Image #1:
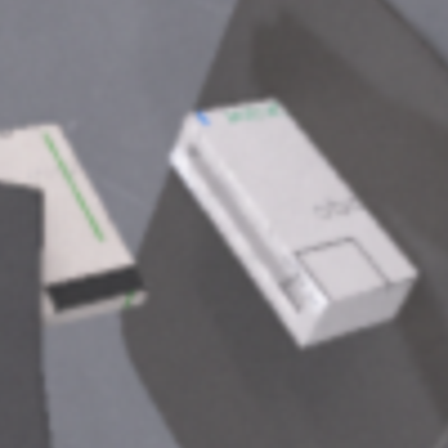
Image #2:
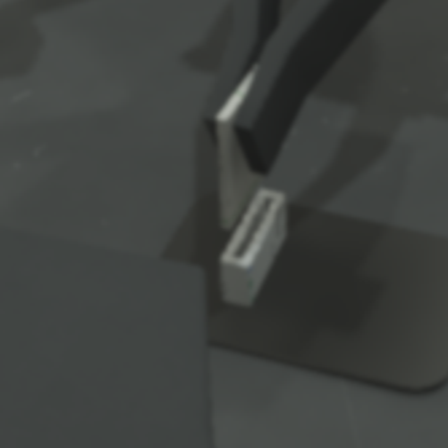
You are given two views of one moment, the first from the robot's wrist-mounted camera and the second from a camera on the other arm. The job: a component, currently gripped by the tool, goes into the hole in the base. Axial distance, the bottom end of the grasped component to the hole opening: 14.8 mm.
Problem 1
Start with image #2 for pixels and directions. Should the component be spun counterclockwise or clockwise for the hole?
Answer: Counterclockwise
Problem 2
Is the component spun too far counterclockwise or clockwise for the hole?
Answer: Clockwise
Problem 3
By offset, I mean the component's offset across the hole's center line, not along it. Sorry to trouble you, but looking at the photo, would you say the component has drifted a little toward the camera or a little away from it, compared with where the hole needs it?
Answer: toward
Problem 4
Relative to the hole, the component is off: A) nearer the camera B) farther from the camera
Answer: A
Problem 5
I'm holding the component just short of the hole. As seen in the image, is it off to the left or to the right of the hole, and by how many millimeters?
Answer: To the left, 1.9 mm
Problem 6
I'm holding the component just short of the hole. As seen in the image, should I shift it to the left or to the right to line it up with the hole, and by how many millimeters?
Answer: To the right, 1.9 mm
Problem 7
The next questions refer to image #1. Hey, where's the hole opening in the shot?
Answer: [239, 224]
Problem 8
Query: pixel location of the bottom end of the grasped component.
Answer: [98, 208]
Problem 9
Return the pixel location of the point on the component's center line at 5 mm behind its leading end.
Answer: [58, 216]
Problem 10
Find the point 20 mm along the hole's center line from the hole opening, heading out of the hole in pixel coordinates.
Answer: [86, 261]
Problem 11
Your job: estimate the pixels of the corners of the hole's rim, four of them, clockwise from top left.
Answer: [189, 142], [304, 300], [295, 317], [182, 158]
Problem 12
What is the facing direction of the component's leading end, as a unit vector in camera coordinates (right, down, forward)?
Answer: [0.83, -0.06, 0.55]
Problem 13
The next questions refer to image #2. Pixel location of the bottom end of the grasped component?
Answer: [246, 197]
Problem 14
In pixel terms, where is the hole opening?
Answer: [254, 225]
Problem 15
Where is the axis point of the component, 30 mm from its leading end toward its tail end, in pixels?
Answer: [243, 95]
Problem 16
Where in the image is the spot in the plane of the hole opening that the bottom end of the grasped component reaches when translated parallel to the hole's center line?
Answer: [247, 243]
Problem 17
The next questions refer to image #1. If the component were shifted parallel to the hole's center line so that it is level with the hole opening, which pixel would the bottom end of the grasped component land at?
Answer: [207, 185]
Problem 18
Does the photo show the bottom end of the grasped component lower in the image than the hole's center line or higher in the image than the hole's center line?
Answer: higher
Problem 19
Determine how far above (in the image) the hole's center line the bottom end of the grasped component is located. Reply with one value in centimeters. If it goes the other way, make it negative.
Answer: 0.52
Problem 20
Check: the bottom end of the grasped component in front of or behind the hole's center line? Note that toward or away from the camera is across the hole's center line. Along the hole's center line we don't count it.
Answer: behind
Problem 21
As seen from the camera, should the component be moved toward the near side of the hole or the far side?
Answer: near
